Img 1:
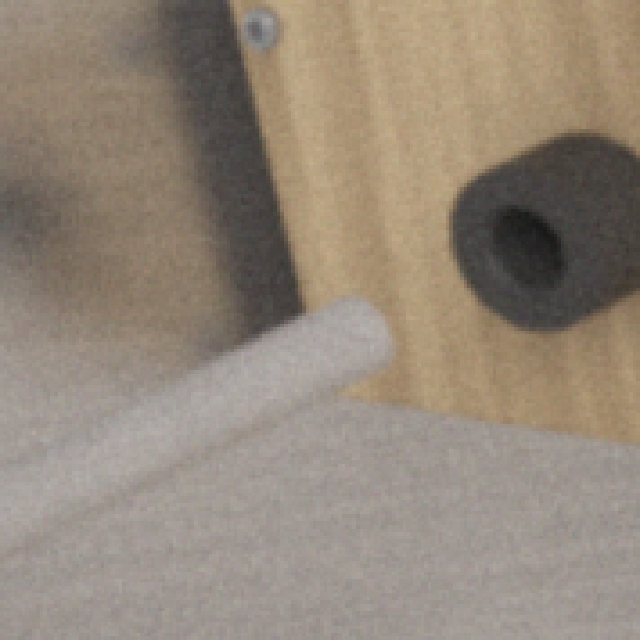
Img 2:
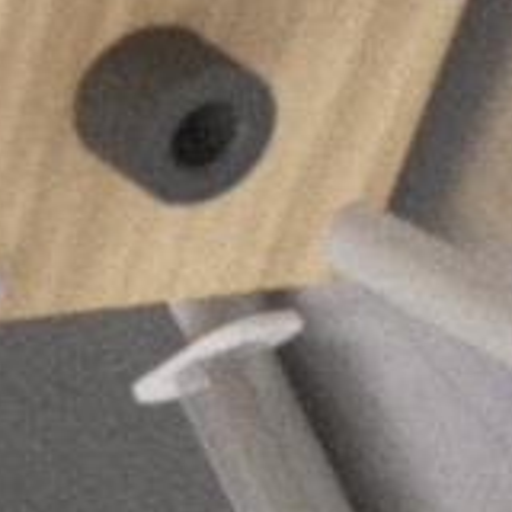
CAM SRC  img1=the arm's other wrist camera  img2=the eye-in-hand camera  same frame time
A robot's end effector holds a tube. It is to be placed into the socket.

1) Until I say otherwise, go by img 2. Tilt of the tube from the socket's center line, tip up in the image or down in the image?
down
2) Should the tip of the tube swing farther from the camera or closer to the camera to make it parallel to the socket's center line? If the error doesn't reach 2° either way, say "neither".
farther
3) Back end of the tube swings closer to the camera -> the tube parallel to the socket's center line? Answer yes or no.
yes
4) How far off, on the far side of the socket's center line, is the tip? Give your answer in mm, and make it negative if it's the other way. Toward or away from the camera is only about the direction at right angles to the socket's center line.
-0.2
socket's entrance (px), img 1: x=522, y=251
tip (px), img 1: x=363, y=332
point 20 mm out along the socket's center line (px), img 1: x=348, y=338
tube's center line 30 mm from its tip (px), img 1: x=64, y=482
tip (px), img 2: x=345, y=232
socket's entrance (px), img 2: x=209, y=137
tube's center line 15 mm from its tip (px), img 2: x=476, y=303
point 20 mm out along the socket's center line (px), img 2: x=358, y=241
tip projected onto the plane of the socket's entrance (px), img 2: x=208, y=137
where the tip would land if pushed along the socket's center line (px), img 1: x=523, y=251
